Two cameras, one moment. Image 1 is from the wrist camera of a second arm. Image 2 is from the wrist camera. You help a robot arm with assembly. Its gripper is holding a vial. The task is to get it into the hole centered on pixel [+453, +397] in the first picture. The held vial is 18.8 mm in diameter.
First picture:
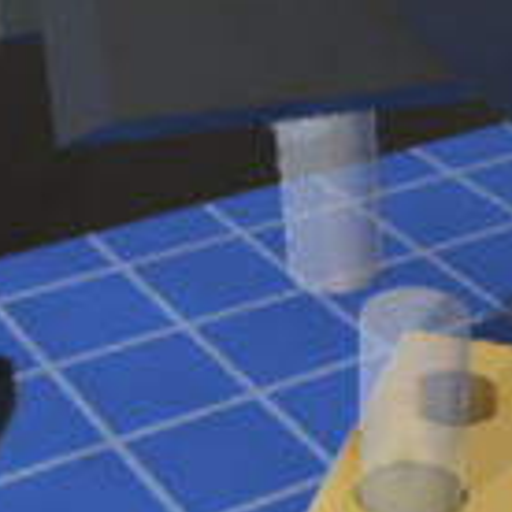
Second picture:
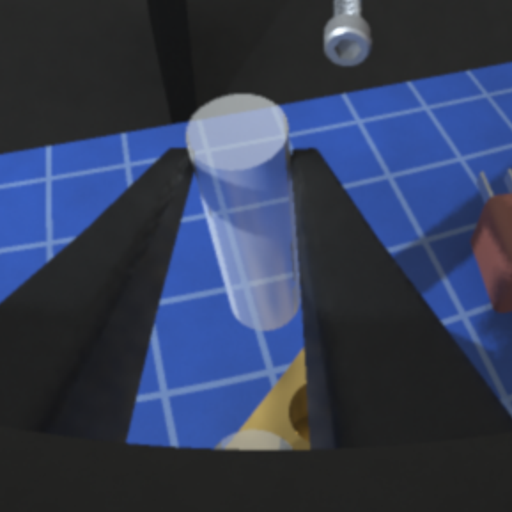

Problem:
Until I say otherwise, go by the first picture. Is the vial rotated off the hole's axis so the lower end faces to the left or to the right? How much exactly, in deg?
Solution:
2.7° right
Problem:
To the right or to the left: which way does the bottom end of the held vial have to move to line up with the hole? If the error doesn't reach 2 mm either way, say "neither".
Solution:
right
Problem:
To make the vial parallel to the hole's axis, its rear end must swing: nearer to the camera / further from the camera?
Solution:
further
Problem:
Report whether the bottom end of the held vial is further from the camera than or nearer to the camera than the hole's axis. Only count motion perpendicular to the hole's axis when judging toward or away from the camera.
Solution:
further
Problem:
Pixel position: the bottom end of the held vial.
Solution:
(335, 271)
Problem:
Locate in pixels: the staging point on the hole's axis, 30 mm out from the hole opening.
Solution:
(458, 264)
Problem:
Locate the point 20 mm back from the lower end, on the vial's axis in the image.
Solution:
(330, 187)
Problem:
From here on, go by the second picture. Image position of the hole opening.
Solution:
(326, 411)
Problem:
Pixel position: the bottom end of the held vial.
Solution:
(265, 300)
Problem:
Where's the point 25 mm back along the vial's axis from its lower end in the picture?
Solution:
(257, 253)
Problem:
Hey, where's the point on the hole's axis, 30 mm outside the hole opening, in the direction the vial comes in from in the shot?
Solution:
(336, 367)
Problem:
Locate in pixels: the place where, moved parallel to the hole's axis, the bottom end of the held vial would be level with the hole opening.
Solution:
(265, 330)
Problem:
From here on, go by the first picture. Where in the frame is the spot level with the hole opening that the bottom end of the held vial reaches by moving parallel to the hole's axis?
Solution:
(335, 344)
